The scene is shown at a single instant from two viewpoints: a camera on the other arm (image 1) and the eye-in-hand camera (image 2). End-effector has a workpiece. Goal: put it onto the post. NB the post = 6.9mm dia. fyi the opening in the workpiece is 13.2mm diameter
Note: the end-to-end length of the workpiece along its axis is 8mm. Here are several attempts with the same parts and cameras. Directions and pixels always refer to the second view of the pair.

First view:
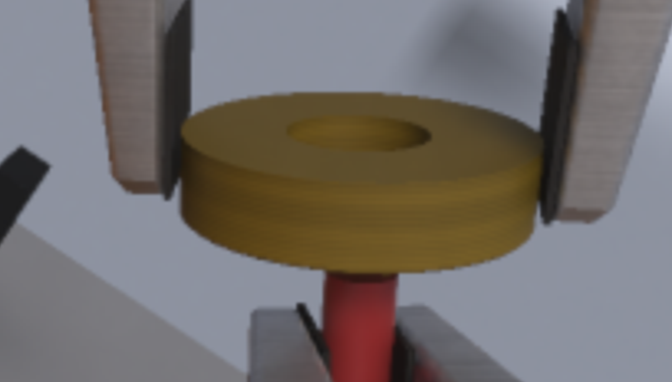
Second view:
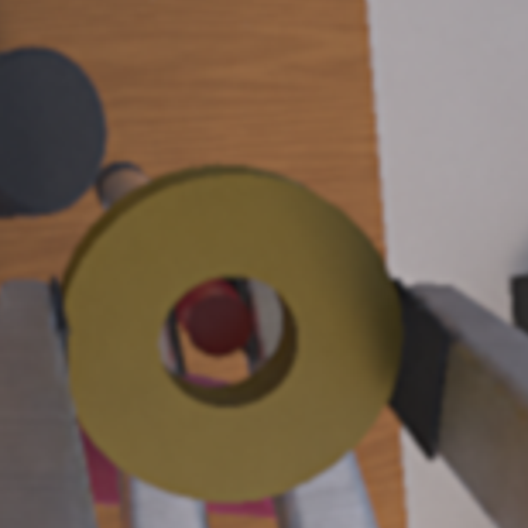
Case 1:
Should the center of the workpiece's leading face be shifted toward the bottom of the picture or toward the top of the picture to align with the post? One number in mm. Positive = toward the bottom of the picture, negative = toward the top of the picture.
1.5
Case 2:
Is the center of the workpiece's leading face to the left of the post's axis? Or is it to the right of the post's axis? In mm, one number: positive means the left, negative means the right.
1.3
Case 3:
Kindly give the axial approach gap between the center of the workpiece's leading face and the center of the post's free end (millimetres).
5.0

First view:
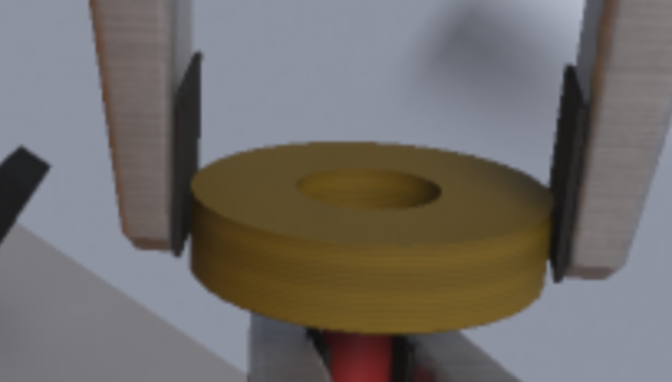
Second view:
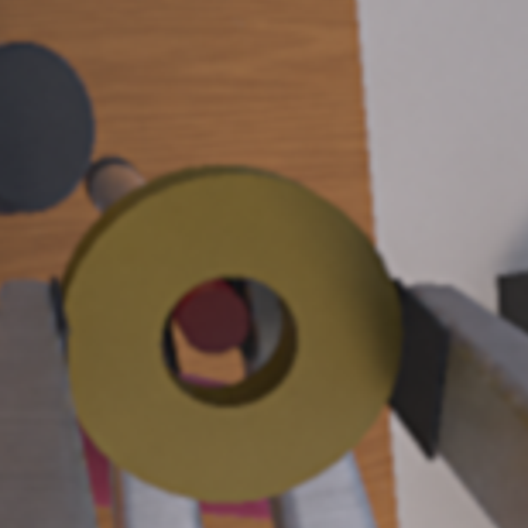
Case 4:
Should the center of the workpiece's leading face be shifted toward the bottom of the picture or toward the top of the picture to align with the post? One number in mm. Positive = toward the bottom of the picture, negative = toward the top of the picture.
0.0
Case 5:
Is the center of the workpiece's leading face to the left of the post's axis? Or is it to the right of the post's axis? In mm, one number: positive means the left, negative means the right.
0.0
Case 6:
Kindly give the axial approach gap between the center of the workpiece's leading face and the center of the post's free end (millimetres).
0.2
